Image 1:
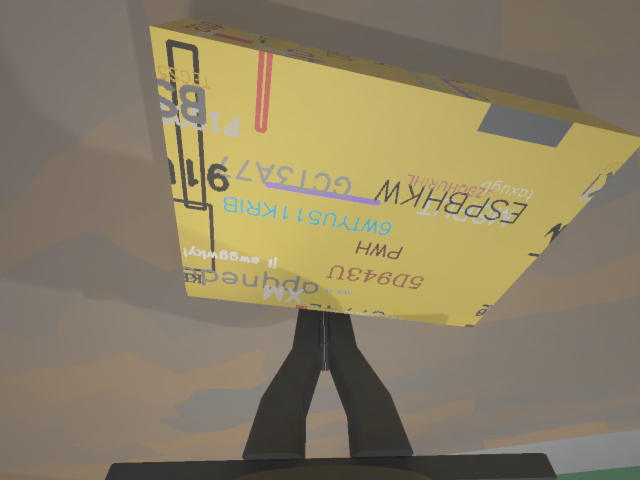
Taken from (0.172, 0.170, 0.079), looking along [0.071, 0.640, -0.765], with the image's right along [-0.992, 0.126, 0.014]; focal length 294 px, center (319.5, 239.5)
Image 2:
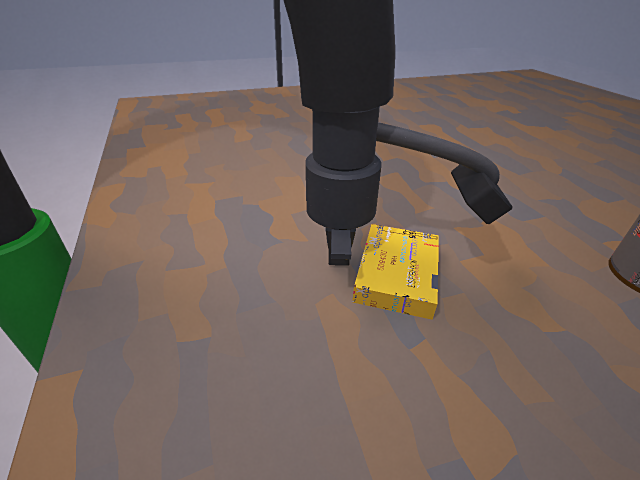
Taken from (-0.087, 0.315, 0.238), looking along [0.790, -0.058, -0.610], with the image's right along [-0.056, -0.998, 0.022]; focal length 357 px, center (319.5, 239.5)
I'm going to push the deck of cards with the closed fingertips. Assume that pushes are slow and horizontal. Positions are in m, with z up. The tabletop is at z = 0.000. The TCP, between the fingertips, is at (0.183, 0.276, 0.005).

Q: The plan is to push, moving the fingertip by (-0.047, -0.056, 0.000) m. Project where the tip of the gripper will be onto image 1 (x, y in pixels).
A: (460, 189)

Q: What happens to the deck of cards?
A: It slides, and turns counterclockwise by about 40° (seen from above).
